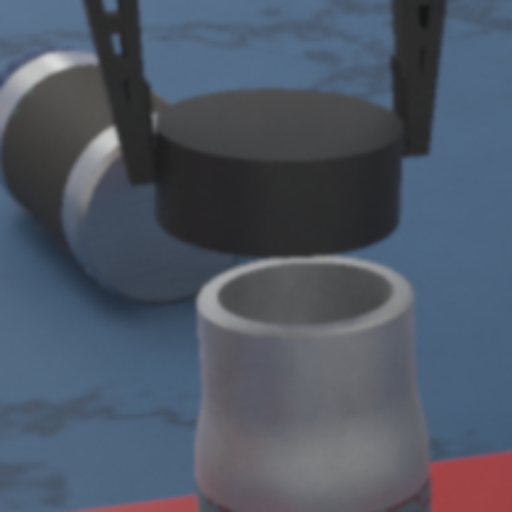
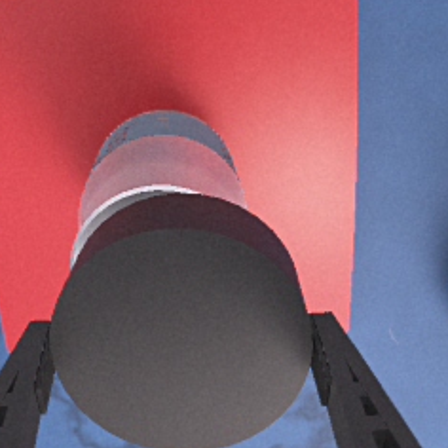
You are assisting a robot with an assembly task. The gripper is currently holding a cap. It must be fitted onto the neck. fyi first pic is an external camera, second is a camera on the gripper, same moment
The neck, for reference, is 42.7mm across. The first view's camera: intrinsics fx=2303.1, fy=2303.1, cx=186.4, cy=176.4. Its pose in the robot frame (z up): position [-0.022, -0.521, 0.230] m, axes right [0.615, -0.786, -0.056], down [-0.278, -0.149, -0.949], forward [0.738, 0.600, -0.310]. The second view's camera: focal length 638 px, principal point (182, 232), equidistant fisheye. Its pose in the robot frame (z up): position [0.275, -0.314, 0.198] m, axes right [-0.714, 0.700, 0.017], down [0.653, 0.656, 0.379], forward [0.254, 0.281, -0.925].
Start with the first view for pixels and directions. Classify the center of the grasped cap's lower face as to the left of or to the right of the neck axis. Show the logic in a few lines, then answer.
Leading end at (277, 216), neck at (304, 292)
Gap along the axis ≈ 16.9 mm
Pushed straight on, it lands at (281, 298)
Its miss has a component of 24.1 px left
Scale that way ≈ 5.08 px/mm
Offset = 24.1 / 5.08 = 4.7 mm
Final answer: left

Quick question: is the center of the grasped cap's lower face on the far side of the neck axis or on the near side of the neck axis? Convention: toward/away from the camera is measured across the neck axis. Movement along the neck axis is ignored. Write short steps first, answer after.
The first view: leading end at (277, 216), neck at (304, 292)
The second view: leading end at (184, 303), neck at (161, 274)
Let g be the gap along the axis, d the offset away from the first view's camera, and s the offset to the right in the first view
s ≈ -4.7 mm
In the first view it looks 14.9 mm out along the axis: 0.93 g + 0.36 d = 14.9
In the second view it looks 5.7 mm out along the axis: 0.44 g + 0.89 d - 0.1 s = 5.7
Solving: g = 17.0 mm, d = -2.5 mm
Final answer: near side

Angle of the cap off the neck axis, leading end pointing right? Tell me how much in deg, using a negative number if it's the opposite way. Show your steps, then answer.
Leading end at (277, 216)
10 mm back along its center line: (278, 168)
If it were straight, that would be at (274, 168)
The difference has a component of 3.3 px right
At about 5.18 px/mm, that's 3.3 / 5.18 = 0.6 mm
Its rear end leans asin(0.6 / 10) = 3° that way, so its leading end points left
Final answer: -3
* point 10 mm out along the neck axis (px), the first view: (302, 244)
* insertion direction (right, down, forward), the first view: [0.06, 0.95, 0.31]
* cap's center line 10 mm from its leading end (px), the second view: (182, 327)
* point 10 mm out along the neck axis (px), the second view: (160, 294)
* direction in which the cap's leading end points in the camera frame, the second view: [0.05, -0.37, 0.93]
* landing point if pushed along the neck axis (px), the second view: (183, 267)

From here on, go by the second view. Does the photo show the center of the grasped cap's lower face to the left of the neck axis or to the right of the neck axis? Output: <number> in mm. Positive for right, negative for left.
+5.1

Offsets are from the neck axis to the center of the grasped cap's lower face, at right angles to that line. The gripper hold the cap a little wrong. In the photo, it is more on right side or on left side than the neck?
Right side
